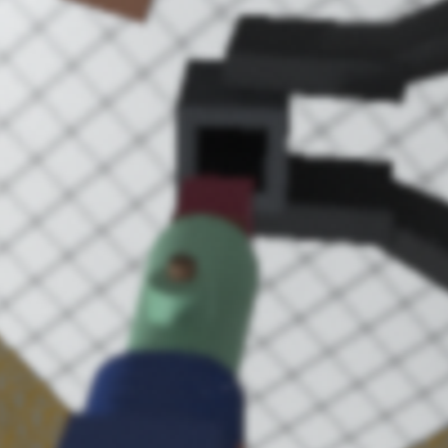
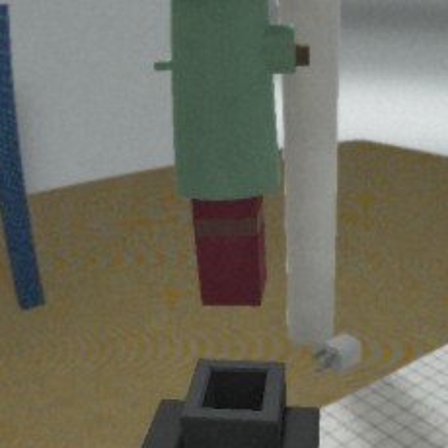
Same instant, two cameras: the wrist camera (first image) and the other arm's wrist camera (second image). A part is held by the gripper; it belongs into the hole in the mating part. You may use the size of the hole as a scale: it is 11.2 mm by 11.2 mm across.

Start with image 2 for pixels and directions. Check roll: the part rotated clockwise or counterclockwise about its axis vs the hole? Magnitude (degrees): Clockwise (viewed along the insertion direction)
1° counterclockwise

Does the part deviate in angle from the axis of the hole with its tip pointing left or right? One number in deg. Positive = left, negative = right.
-1

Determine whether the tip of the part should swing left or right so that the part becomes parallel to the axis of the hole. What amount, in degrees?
1° left

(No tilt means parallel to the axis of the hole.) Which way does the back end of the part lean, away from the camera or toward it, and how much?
Away from the camera, 3 degrees.

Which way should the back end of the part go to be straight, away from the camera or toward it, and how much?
Toward the camera, 3 degrees.
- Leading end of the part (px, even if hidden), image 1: [218, 208]
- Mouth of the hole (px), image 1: [231, 160]
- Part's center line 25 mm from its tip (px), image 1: [197, 296]
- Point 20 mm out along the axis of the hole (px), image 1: [225, 215]
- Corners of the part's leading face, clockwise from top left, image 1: [185, 176], [251, 179], [250, 238], [186, 235]
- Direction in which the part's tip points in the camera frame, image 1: [0.07, -0.48, 0.87]
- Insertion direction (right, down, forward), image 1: [0.02, -0.46, 0.89]
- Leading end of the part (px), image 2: [235, 292]
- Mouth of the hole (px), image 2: [235, 387]
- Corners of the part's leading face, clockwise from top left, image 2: [213, 280], [265, 280], [260, 306], [203, 306]
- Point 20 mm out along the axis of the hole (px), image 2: [227, 296]
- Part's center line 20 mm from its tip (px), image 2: [227, 179]
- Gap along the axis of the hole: 20 mm
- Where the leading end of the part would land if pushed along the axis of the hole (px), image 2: [241, 384]
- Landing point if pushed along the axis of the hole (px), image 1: [225, 153]
